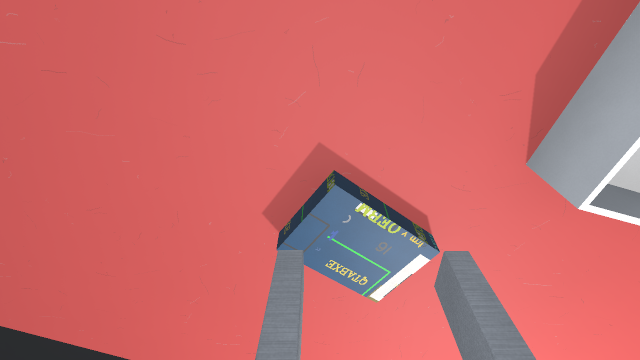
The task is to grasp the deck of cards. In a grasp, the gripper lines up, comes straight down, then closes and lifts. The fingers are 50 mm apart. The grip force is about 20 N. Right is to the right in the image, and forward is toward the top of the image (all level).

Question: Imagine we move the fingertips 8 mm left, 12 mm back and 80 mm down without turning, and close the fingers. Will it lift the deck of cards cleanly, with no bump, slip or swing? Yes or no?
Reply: No

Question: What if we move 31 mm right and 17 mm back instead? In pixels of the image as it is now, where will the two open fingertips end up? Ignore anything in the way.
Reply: (382, 298) and (507, 299)
